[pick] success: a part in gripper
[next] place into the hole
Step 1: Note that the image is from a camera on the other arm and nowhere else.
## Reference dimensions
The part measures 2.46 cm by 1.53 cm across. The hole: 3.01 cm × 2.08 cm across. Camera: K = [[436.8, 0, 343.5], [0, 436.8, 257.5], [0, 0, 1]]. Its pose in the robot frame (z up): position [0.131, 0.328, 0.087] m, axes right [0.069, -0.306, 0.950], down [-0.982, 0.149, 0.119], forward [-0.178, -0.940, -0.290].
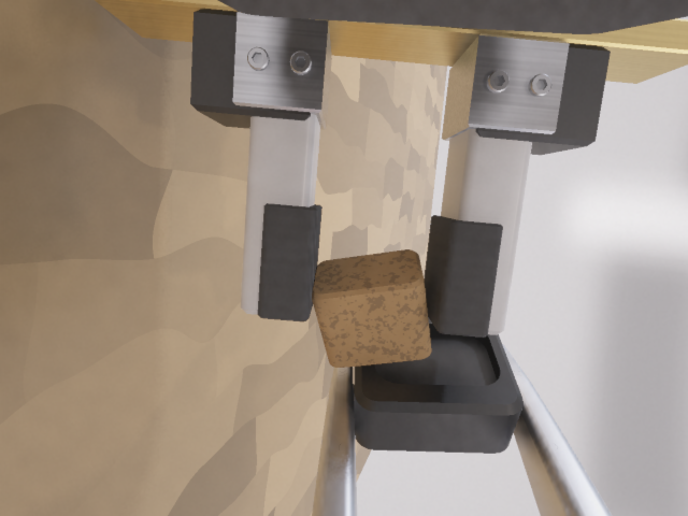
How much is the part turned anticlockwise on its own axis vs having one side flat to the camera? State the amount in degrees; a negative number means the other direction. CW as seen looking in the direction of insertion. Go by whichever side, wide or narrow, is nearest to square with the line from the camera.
-6
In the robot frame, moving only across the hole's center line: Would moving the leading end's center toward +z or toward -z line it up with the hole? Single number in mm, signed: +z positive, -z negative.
+13
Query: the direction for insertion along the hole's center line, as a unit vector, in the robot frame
[-0.92, -0.40, -0.07]
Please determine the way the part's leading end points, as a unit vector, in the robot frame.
[-0.91, -0.41, 0.13]
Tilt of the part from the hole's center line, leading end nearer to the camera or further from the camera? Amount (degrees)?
1 degree nearer
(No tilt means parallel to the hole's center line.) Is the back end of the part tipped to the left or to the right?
left
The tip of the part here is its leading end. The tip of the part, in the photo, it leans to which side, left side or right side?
right
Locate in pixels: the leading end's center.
[379, 343]
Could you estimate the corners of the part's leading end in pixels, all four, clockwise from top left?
[335, 330], [422, 320], [429, 358], [332, 368]
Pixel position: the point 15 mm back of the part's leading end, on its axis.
[370, 295]
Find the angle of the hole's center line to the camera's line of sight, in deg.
45
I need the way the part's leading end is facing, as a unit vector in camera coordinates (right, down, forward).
[0.18, 0.84, 0.51]
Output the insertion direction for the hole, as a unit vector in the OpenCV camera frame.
[0.00, 0.83, 0.56]
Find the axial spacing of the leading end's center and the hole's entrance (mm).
2
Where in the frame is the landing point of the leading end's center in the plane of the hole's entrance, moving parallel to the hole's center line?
[378, 350]
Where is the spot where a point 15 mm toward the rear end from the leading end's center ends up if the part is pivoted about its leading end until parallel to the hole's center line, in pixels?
[382, 296]
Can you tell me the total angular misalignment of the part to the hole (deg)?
11
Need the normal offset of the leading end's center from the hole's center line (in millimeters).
14
